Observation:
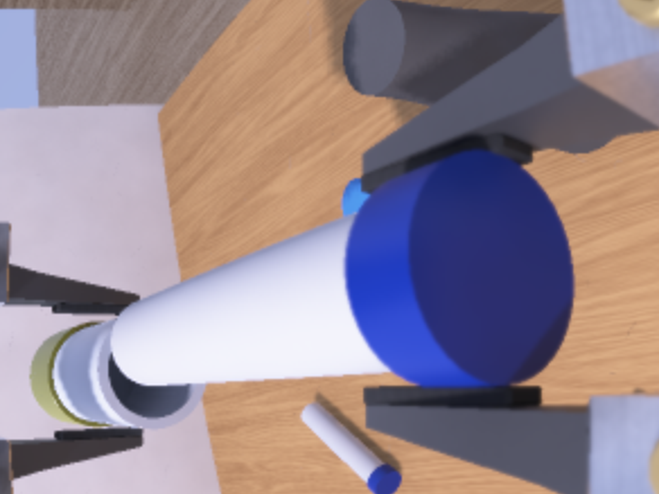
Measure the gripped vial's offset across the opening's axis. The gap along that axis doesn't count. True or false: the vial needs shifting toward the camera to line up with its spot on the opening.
False
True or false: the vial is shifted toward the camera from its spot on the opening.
True
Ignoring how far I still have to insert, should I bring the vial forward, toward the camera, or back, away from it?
I should bring it back.
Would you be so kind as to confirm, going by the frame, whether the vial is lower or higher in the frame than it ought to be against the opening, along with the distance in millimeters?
Higher, 6 mm
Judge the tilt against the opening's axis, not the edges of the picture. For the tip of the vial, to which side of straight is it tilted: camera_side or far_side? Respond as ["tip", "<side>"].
["tip", "far_side"]
